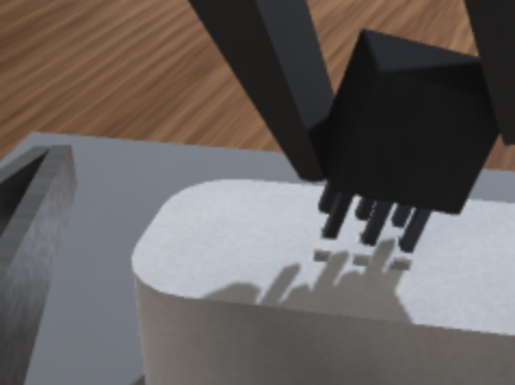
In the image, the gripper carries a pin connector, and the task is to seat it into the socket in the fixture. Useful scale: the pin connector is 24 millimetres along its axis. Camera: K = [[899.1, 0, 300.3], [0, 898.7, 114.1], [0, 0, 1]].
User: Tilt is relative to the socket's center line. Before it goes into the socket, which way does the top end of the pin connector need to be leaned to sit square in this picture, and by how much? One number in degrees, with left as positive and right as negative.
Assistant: 19°
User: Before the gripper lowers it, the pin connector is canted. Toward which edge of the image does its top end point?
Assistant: Right
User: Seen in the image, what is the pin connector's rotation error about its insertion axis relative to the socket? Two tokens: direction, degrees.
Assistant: anticlockwise 19
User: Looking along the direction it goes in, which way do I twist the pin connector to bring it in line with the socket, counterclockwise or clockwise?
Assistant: Twist it 19° clockwise.
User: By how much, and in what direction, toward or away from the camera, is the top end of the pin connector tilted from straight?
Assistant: 3° toward the camera
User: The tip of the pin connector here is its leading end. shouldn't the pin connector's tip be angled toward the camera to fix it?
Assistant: yes
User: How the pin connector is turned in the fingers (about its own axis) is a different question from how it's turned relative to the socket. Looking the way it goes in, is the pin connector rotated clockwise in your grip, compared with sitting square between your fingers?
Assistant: No
